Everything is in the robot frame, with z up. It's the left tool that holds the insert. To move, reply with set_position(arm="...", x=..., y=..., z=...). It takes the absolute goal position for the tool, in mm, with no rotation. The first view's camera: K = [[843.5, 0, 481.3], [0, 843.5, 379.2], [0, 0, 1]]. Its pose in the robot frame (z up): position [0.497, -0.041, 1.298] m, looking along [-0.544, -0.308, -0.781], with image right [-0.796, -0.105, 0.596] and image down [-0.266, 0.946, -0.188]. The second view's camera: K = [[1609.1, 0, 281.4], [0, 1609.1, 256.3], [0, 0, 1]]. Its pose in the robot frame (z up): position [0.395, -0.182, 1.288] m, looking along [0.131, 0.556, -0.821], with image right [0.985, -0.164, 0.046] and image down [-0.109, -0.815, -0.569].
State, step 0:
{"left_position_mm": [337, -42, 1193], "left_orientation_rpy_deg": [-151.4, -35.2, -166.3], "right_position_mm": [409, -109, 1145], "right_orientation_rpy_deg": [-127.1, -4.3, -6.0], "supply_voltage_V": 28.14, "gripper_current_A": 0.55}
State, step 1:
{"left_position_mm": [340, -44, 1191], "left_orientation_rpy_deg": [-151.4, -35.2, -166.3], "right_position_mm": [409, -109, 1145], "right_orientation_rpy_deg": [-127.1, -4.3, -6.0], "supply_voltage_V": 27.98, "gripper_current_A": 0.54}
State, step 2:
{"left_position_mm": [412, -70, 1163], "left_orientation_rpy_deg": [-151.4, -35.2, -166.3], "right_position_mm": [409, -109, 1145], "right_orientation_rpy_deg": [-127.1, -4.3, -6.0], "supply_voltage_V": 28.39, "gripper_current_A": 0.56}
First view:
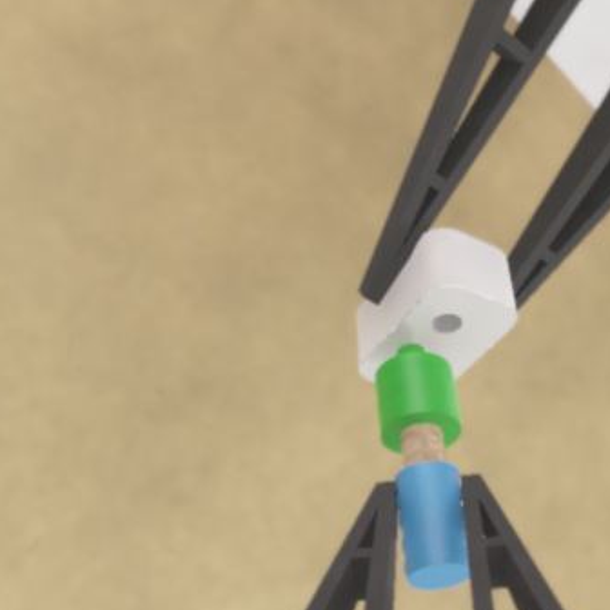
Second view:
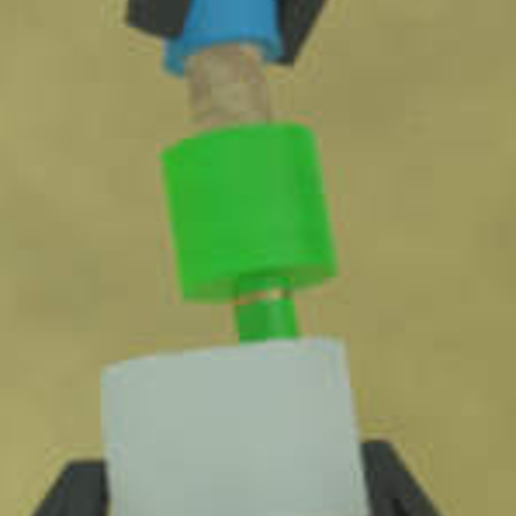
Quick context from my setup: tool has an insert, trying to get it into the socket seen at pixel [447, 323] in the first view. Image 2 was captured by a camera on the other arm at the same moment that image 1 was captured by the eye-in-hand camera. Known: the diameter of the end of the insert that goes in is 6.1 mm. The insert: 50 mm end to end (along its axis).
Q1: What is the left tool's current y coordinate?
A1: -70 mm
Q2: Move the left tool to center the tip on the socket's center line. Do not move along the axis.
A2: set_position(arm="left", x=408, y=-73, z=1171)
